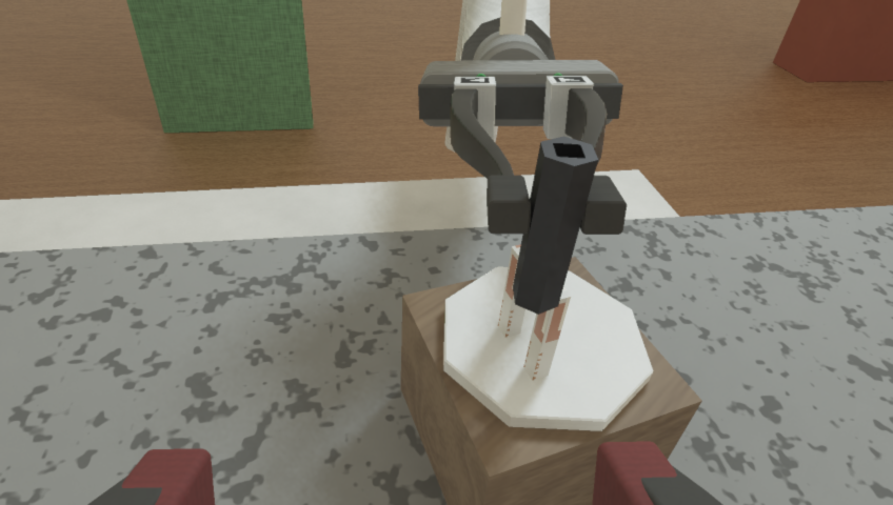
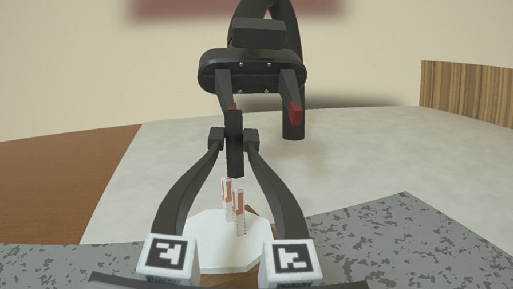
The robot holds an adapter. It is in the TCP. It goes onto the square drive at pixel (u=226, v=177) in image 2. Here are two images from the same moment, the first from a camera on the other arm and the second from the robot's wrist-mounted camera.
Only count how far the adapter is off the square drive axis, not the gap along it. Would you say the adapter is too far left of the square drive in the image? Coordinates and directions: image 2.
No
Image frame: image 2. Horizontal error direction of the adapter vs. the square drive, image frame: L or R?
R
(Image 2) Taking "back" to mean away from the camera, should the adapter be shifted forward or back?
forward
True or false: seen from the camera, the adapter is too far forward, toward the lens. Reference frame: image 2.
False
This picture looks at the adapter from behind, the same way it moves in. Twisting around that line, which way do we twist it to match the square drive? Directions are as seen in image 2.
Counterclockwise.
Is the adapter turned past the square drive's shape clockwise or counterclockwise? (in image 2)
clockwise
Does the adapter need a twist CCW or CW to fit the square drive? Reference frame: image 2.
It needs a 22° twist CCW.
